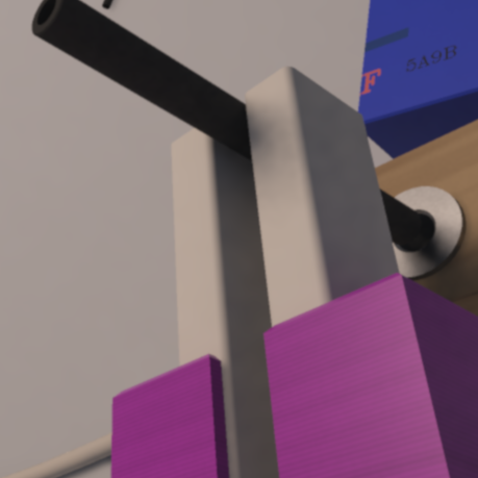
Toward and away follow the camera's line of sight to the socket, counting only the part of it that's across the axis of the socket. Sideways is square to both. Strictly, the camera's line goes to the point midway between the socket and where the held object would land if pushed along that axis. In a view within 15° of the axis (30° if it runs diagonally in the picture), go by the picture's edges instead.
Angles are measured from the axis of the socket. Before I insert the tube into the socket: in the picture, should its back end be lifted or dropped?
Lifted
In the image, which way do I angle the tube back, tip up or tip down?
Tip down
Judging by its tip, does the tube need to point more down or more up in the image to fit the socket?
down
